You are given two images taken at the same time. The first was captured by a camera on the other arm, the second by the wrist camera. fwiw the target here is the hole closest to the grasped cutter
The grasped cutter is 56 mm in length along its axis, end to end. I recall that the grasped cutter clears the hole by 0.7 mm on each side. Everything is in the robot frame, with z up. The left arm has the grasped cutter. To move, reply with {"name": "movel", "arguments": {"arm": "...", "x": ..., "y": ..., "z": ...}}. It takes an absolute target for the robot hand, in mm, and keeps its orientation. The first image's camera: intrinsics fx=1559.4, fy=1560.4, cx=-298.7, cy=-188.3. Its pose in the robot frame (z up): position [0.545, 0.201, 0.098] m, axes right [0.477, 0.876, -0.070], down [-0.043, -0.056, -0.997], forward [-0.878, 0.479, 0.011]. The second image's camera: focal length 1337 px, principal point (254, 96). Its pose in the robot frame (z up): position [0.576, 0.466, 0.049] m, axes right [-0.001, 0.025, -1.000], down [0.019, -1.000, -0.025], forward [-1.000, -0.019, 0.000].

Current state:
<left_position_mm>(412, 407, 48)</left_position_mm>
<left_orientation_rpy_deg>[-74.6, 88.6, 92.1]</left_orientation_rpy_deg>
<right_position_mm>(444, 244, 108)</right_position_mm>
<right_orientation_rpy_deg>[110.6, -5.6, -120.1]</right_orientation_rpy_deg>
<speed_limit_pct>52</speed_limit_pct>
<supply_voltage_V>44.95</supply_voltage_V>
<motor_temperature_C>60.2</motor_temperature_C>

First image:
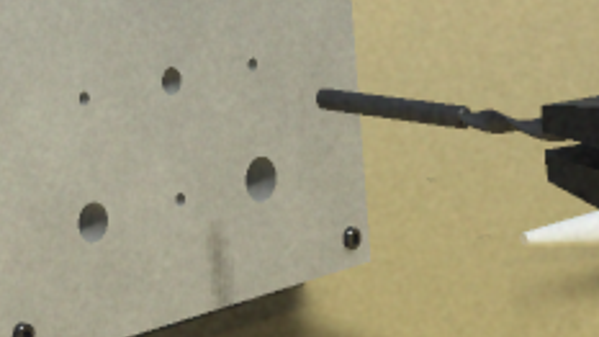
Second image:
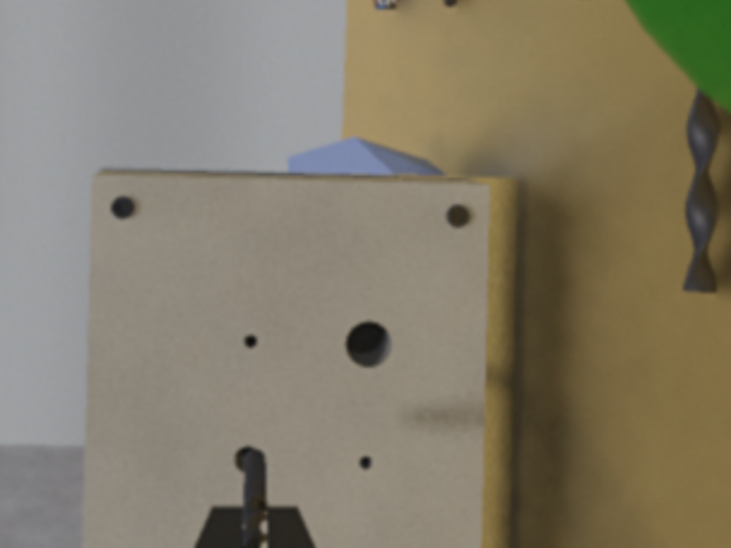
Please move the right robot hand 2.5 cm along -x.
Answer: {"name": "movel", "arguments": {"arm": "right", "x": 419, "y": 244, "z": 108}}
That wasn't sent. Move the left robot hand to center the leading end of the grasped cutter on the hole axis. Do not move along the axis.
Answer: {"name": "movel", "arguments": {"arm": "left", "x": 412, "y": 400, "z": 49}}
